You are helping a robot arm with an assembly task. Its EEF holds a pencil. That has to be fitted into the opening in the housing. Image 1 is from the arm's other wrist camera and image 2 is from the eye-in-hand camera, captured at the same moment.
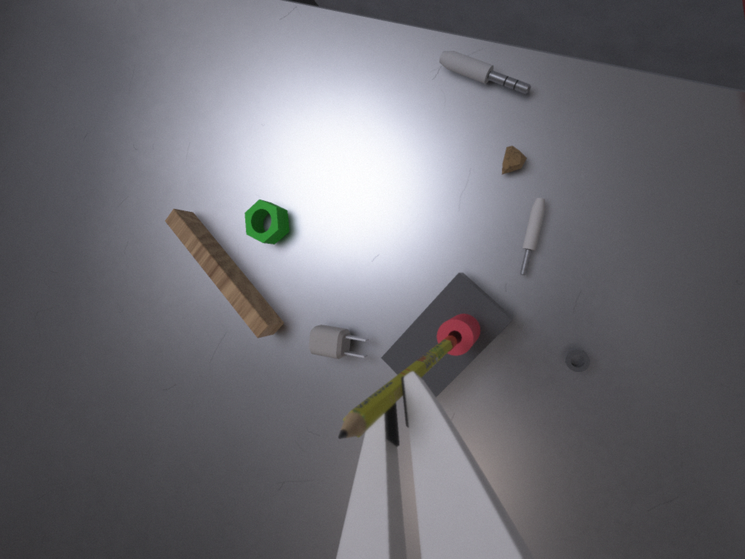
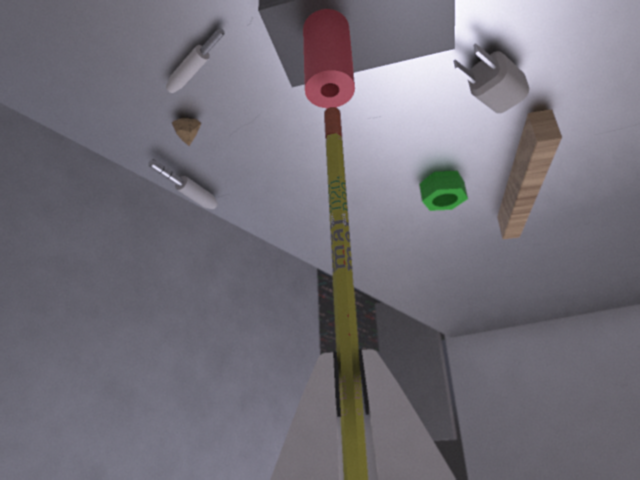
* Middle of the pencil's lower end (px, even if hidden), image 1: (451, 341)
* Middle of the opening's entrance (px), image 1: (454, 337)
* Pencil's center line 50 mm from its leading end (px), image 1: (431, 358)
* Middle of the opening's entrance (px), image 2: (329, 90)
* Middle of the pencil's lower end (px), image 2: (332, 111)
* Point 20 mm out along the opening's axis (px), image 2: (332, 126)
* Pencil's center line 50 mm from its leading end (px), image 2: (338, 216)
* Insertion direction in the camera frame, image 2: [-0.04, -0.89, 0.45]
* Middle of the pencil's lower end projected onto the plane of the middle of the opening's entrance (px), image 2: (330, 89)
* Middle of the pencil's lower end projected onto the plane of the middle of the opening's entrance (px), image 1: (454, 338)
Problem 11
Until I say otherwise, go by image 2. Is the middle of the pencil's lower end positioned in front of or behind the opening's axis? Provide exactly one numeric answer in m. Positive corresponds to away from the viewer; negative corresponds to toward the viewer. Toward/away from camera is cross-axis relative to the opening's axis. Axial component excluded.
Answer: -0.0003
